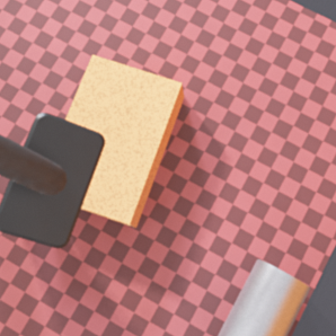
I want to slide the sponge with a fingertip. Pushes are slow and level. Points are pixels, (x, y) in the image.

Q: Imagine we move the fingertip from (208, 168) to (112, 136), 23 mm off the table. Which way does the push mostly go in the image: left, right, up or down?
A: left

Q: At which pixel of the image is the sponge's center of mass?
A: (114, 141)

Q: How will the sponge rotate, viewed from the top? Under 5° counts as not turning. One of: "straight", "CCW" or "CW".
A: straight
